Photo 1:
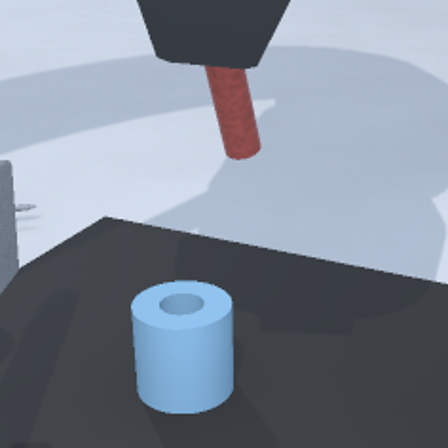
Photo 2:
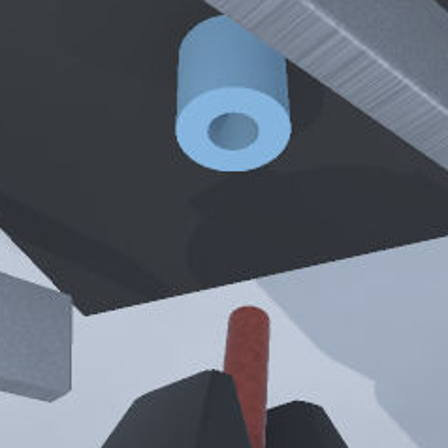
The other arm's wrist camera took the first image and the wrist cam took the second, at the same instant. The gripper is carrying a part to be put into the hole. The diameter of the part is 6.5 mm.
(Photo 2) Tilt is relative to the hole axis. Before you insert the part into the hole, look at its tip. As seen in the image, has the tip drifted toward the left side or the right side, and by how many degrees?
The right side, 4 degrees

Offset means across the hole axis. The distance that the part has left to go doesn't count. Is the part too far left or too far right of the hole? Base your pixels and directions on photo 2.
right

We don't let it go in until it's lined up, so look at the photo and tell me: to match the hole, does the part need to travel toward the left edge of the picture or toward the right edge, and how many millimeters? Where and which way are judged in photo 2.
Toward the left edge, 1.7 mm

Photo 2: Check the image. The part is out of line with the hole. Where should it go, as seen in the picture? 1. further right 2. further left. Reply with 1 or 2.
2

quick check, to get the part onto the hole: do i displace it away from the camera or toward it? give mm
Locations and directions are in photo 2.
toward the camera, 17.2 mm

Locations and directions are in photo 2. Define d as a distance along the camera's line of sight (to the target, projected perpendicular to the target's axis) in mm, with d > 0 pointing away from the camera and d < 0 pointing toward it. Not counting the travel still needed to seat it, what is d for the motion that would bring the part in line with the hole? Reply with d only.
-17.2

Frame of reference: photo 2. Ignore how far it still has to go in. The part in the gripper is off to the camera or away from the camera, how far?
Away from the camera, 17.2 mm.

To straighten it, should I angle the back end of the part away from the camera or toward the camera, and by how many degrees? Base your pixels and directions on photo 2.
Away from the camera, 18 degrees
